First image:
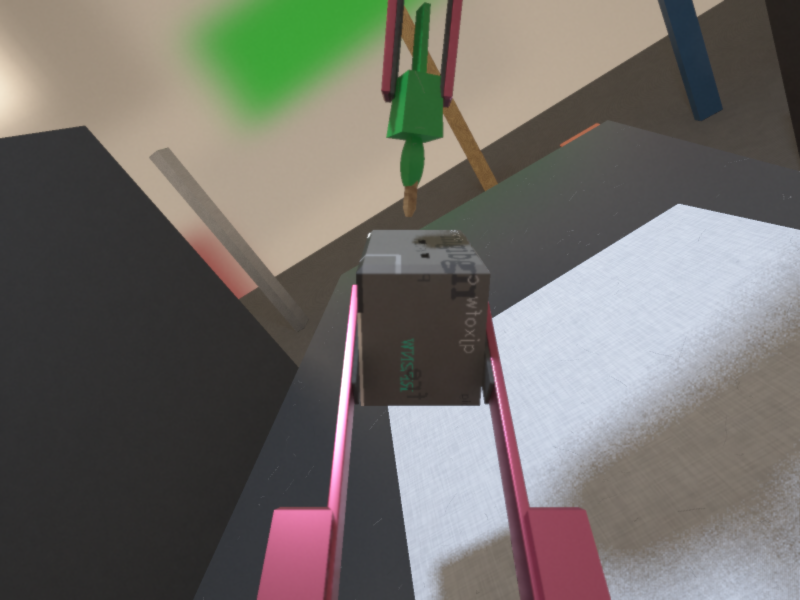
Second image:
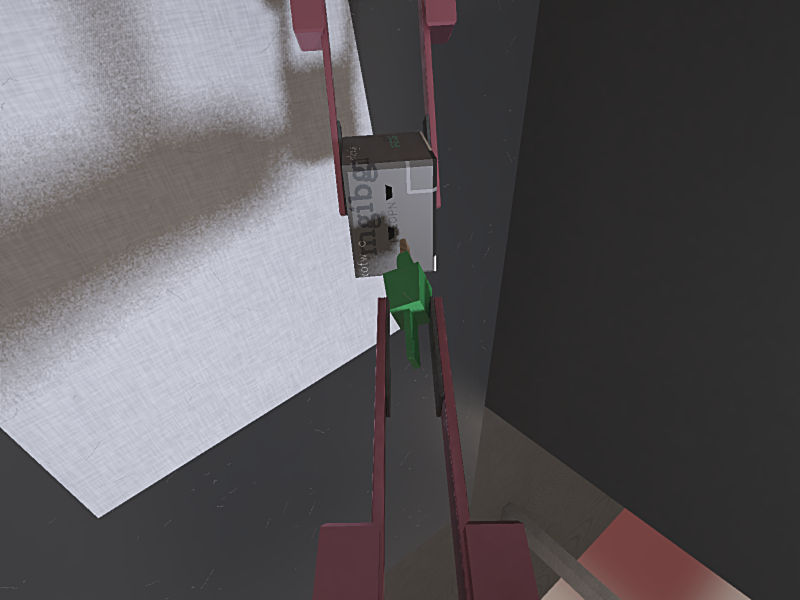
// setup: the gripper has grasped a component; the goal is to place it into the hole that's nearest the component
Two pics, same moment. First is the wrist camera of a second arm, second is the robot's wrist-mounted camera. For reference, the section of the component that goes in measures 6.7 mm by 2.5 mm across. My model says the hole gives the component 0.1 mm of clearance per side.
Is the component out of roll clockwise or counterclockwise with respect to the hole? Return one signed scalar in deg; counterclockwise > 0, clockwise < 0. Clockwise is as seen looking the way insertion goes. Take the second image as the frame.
21

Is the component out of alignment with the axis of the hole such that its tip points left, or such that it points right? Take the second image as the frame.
Right

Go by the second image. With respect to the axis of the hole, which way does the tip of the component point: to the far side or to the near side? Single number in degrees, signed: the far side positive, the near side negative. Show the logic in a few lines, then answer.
If it were straight, the component would be seen about 28° from end-on
It's seen about 36° from end-on
Its tail end leans 36 - 28 = 8° to the far side, so its tip points to the near side
Answer: -8
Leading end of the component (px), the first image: [408, 216]
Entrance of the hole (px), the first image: [422, 242]
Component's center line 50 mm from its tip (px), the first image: [419, 59]
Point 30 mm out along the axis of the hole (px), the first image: [423, 152]
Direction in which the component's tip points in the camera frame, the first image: [-0.07, 0.98, 0.20]
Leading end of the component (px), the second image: [404, 240]
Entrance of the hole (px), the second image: [391, 233]
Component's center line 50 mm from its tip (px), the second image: [411, 327]
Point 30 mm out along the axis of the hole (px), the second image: [397, 267]
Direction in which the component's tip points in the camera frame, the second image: [-0.04, -0.70, 0.72]
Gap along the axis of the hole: 9.0 mm
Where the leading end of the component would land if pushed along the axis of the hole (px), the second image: [402, 231]
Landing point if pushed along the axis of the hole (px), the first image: [408, 242]
